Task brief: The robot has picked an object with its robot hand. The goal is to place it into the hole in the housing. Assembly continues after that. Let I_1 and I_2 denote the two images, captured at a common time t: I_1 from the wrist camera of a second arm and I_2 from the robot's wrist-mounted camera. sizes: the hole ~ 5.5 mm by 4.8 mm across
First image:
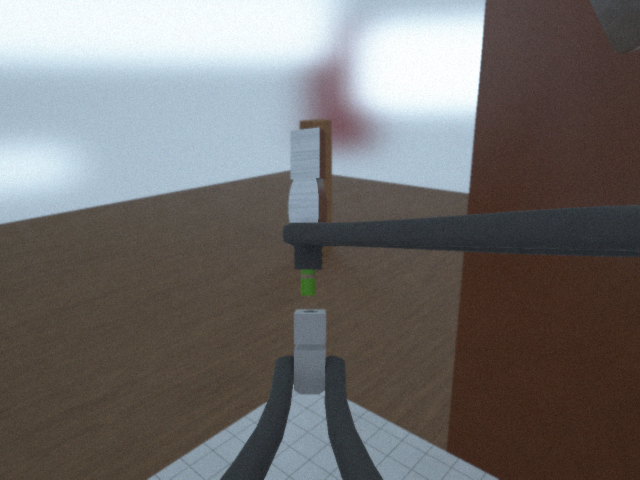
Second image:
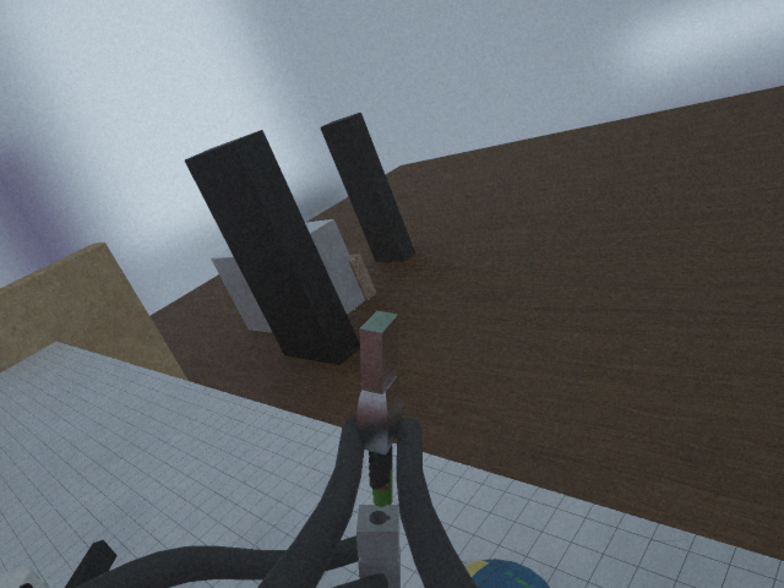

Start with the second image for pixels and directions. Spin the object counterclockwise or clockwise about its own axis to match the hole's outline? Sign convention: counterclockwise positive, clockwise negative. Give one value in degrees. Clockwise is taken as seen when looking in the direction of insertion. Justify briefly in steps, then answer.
Across its leading end, its midline runs from [372, 498] to [390, 503]
Matched to the hole, that would run from [371, 500] to [391, 501]
So it's rolled about 19° clockwise
Answer: 19
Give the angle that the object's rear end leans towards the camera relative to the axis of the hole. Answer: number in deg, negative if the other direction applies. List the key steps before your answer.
Leading end at [381, 500]
50 mm back along its center line: [379, 325]
If it were straight, that would be at [373, 325]
The difference has a component of 0.0 px farther from the camera
At about 2.06 px/mm, that's 0.0 / 2.06 = 0.0 mm
Its rear end leans asin(0.0 / 50) = 0° that way
Answer: 0
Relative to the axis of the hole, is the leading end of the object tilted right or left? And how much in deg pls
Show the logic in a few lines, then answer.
Leading end at [381, 500]
50 mm back along its center line: [379, 325]
If it were straight, that would be at [373, 325]
The difference has a component of 6.0 px right
At about 4.55 px/mm, that's 6.0 / 4.55 = 1.3 mm
Its rear end leans asin(1.3 / 50) = 1° that way, so its leading end points left
Answer: left, 1°
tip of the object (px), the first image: [308, 295]
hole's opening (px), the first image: [310, 311]
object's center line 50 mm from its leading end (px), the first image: [308, 134]
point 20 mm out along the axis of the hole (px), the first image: [310, 246]
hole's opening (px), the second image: [378, 517]
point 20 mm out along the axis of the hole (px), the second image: [375, 455]
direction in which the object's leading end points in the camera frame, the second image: [0.00, 0.92, 0.40]
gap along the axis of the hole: 4.9 mm
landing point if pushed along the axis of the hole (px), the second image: [381, 515]
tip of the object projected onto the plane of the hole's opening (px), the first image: [308, 311]
